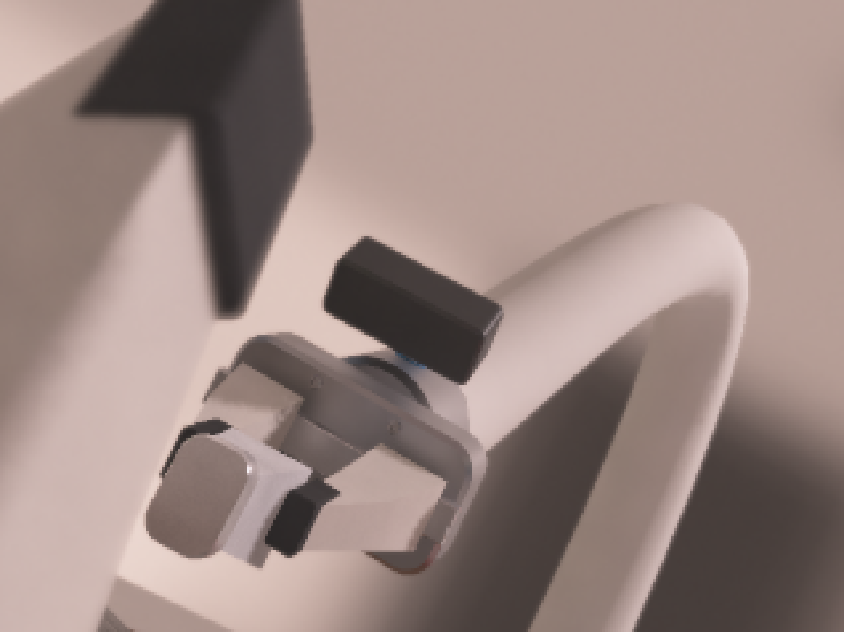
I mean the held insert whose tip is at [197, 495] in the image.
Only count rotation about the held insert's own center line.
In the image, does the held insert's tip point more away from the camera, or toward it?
toward
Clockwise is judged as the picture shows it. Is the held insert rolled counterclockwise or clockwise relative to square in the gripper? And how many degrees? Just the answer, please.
3° counterclockwise
